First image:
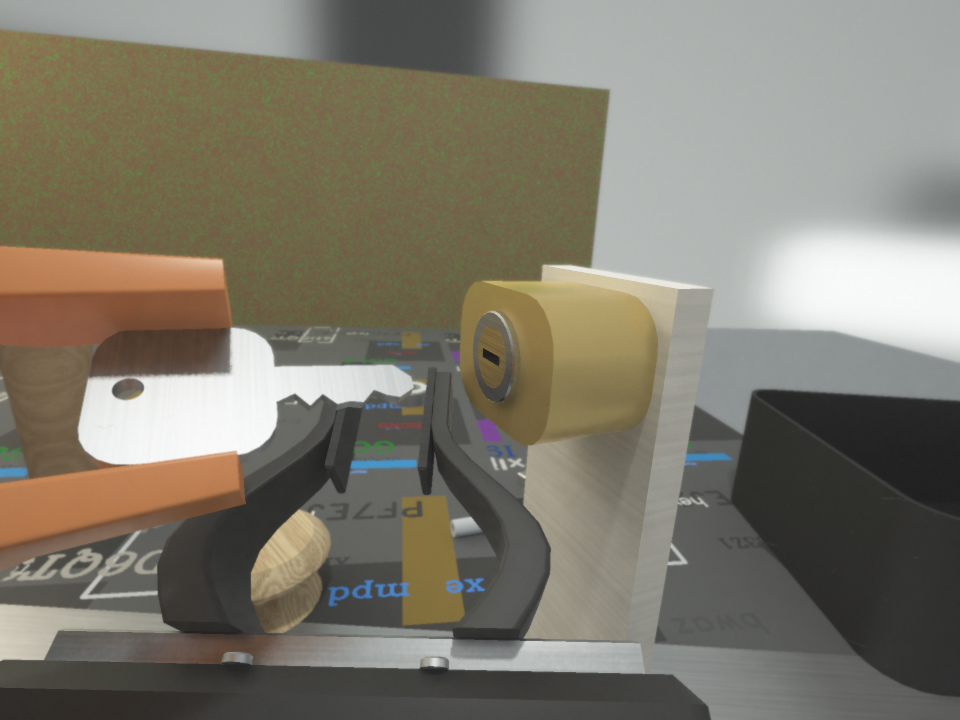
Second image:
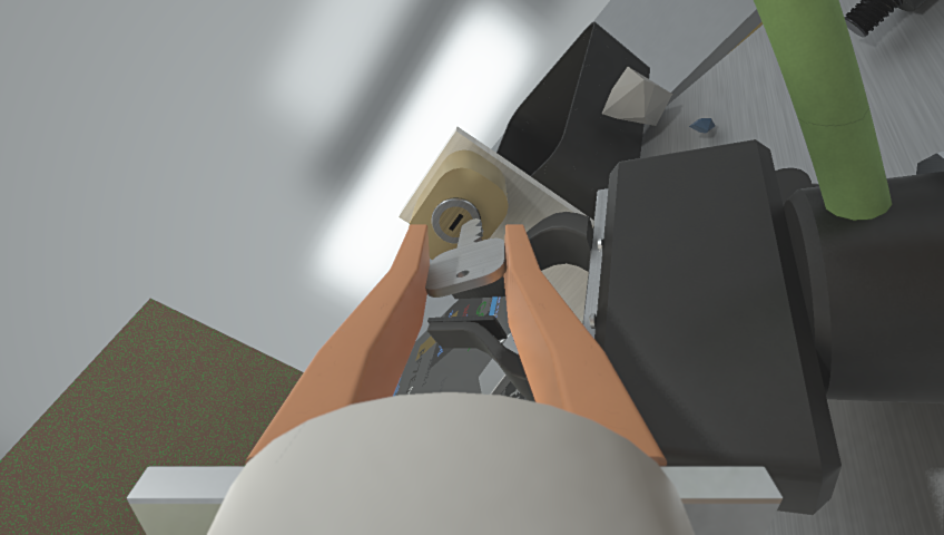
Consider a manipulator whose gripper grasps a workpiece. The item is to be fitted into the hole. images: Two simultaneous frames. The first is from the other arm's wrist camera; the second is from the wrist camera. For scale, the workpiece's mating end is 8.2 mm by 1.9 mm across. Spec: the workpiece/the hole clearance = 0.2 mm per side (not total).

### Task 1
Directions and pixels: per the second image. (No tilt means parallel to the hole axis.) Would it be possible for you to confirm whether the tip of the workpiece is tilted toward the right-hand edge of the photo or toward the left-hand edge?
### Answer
It is tilted toward the right-hand edge.
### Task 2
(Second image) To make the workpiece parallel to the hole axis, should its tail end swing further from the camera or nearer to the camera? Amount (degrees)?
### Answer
Further, 2°
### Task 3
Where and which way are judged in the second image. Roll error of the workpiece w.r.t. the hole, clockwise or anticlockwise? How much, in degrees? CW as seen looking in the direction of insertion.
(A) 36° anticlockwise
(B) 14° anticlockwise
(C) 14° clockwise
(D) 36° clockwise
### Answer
D
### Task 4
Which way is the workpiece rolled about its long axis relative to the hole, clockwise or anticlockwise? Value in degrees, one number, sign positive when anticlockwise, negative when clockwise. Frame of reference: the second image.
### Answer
-36
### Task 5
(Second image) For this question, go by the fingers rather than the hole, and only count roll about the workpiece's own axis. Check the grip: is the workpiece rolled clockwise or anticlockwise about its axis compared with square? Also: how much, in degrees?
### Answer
Anticlockwise, 19°
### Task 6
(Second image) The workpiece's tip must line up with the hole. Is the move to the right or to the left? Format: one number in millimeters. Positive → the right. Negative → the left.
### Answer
-7
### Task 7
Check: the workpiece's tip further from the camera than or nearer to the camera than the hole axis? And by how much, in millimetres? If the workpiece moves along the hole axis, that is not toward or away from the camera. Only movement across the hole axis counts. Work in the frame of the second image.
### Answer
Nearer, 11 mm
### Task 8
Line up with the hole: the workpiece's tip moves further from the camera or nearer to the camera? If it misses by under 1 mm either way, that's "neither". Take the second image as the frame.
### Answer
Further
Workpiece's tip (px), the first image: (411,385)
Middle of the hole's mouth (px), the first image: (491,357)
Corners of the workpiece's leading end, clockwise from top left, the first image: (411,376), (413,387), (411,393), (408,382)
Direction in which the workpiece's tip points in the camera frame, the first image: [0.90, -0.01, 0.43]
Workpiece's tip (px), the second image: (473,221)
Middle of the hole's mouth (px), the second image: (456,222)
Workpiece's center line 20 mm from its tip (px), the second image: (470,244)
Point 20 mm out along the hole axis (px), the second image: (453,243)
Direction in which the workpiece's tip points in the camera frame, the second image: [0.06, -0.45, 0.89]
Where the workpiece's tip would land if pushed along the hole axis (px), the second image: (475,198)
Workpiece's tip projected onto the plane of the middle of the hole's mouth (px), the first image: (519,375)
